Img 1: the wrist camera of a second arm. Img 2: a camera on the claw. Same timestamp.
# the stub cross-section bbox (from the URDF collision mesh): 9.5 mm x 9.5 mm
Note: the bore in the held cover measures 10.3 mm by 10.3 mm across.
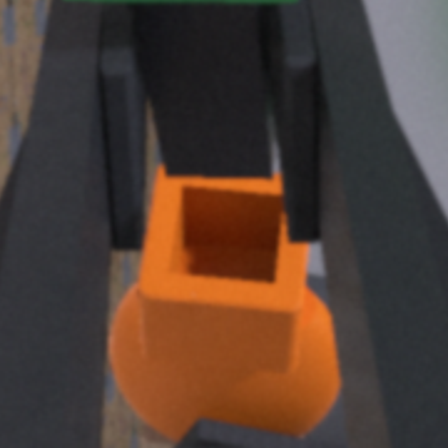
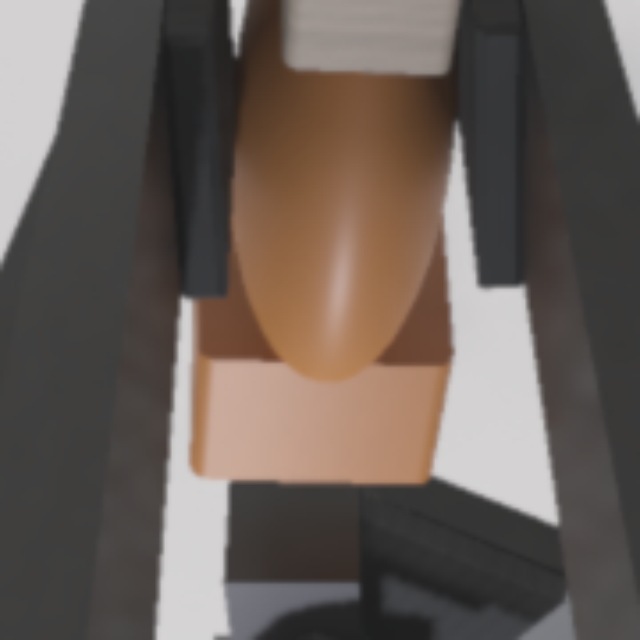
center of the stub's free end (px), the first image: [222, 131]
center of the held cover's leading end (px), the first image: [227, 233]
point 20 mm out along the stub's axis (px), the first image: [238, 234]
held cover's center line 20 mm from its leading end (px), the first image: [226, 335]
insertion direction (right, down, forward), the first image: [-0.08, -0.53, -0.84]
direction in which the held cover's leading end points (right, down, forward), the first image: [0.00, -0.62, -0.79]
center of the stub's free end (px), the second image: [292, 523]
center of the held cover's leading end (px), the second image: [309, 386]
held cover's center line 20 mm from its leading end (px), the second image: [333, 182]
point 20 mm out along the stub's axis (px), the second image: [280, 365]
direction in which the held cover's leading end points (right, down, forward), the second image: [-0.09, 0.71, 0.70]
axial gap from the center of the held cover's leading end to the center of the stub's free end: 16.5 mm
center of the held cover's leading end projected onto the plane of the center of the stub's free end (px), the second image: [317, 515]
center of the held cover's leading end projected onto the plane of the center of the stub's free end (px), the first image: [213, 148]
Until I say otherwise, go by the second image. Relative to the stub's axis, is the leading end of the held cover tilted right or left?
left
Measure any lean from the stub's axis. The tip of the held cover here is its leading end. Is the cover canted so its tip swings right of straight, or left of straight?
Left
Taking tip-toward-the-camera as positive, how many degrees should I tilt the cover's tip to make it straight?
-4 degrees
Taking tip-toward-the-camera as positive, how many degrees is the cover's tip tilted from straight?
4 degrees
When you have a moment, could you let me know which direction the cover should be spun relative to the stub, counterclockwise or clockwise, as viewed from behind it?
Clockwise
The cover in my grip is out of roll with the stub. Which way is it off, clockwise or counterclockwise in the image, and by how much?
Counterclockwise, by 2°.
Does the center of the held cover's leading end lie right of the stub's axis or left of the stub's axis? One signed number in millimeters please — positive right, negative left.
1.8
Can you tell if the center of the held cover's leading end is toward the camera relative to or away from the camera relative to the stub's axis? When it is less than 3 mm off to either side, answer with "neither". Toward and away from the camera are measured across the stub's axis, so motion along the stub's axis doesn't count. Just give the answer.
neither
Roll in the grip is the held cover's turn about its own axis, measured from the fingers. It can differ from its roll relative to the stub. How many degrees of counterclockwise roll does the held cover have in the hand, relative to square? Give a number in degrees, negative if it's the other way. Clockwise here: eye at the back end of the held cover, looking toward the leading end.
0
